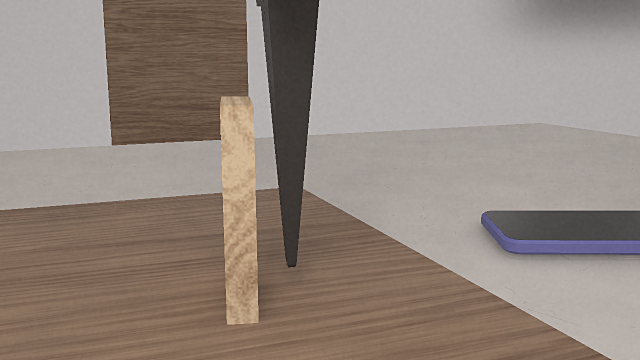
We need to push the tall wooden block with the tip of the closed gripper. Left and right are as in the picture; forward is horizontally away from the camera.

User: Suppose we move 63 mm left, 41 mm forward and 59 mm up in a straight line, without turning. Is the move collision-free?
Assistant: No
